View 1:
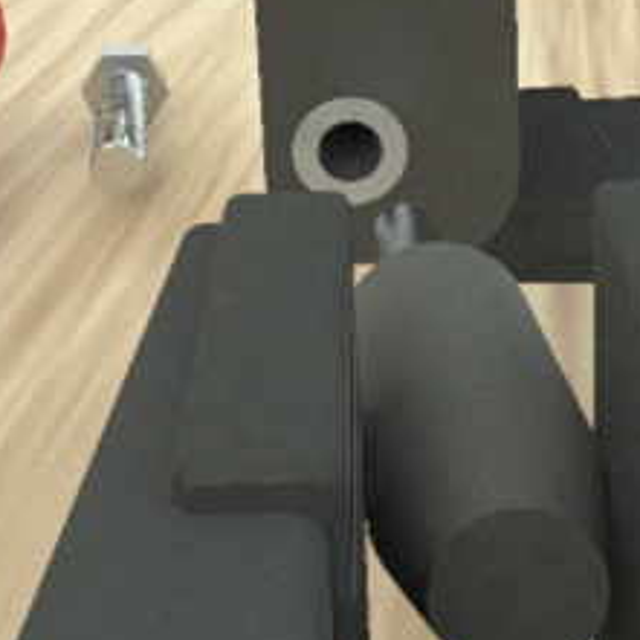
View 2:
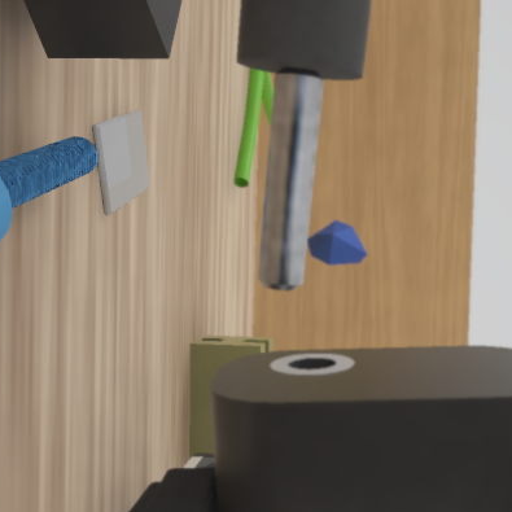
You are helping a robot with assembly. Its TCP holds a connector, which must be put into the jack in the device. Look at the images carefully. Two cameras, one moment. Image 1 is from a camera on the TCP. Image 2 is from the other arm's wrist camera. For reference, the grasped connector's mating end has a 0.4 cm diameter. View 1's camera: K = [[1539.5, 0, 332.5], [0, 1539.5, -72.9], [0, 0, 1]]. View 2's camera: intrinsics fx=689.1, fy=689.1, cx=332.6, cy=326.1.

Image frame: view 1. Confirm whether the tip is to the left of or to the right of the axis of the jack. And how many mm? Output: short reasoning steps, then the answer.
Tip at [403, 231], jack at [350, 151]
Gap along the axis ≈ 7.7 mm
Pushed straight in, it lands at [395, 182]
Its miss has a component of 41.9 px to the right
Scale that way ≈ 14.5 px/mm
Offset = 41.9 / 14.5 = 2.9 mm
Final answer: 2.9 mm right
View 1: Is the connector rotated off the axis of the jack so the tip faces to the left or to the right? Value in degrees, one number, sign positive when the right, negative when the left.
-3
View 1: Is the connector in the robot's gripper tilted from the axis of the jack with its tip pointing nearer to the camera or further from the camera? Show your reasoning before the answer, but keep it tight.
Tip at [403, 231]
30 mm back along its center line: [468, 436]
If it were straight, that would be at [446, 522]
The difference has a component of 79.3 px nearer to the camera
At about 19.41 px/mm, that's 79.3 / 19.41 = 4.1 mm
Its tail end leans asin(4.1 / 30) = 8° that way, so its tip points further from the camera
Final answer: Further
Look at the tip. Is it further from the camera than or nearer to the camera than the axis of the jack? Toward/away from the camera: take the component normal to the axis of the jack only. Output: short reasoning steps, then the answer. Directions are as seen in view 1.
View 1: tip at [403, 231], jack at [350, 151]
View 2: tip at [279, 287], jack at [312, 363]
Let g be the gap along the axis, d the offset away from view 1's camera, and s the offset to the right in view 1
s ≈ 2.9 mm
In view 1 it looks 5.4 mm out along the axis: 0.39 g + 0.92 d - 0.03 s = 5.4
In view 2 it looks 6.8 mm out along the axis: 0.97 g - 0.01 d - 0.25 s = 6.8
Solving: g = 7.8 mm, d = 2.7 mm
Final answer: Further
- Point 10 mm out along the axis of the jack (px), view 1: [355, 213]
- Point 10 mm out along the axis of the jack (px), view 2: [308, 257]
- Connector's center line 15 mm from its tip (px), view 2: [296, 108]
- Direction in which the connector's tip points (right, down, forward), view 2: [-0.11, 0.97, 0.23]
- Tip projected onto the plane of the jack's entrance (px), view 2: [283, 373]
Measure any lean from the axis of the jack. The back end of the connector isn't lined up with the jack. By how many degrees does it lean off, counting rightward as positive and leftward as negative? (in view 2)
+8°
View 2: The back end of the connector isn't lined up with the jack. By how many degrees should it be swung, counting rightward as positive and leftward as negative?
-8°
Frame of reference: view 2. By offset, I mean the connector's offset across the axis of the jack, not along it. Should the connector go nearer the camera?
No
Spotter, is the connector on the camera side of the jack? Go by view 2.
Yes
